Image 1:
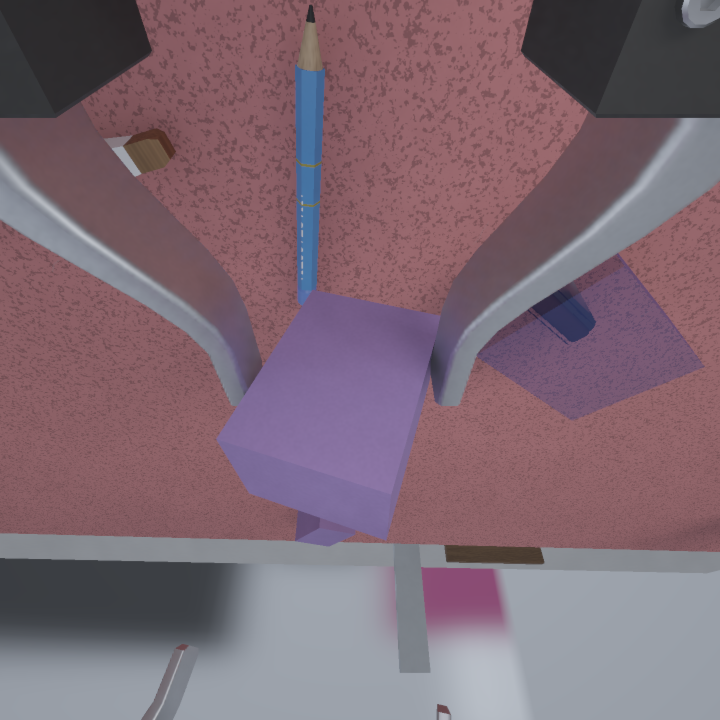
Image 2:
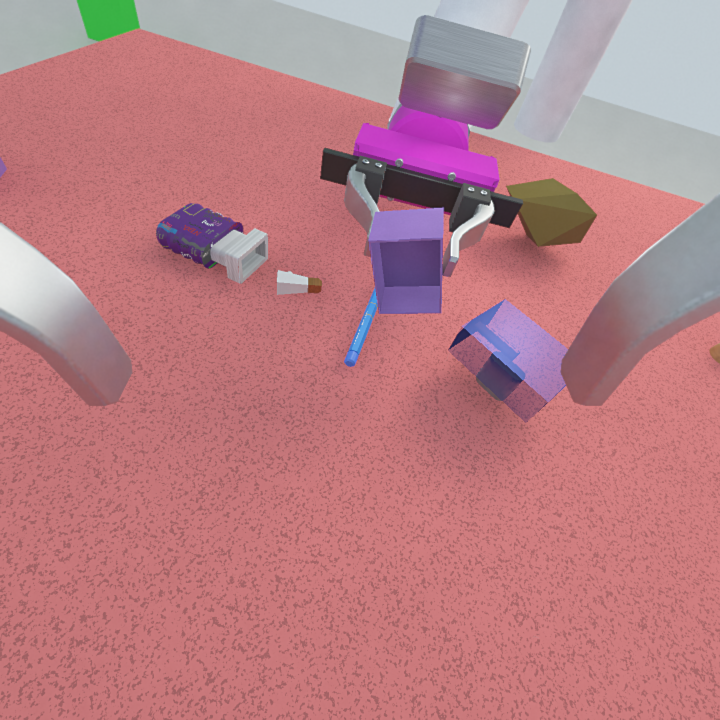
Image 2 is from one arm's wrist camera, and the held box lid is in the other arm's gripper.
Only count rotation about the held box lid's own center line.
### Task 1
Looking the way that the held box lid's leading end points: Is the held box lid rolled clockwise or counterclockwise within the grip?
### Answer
Clockwise
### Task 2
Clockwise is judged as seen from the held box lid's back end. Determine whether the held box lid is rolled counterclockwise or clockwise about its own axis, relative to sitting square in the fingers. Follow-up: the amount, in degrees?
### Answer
Clockwise, 18 degrees
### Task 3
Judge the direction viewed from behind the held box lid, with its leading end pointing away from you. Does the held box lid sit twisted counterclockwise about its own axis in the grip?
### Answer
No
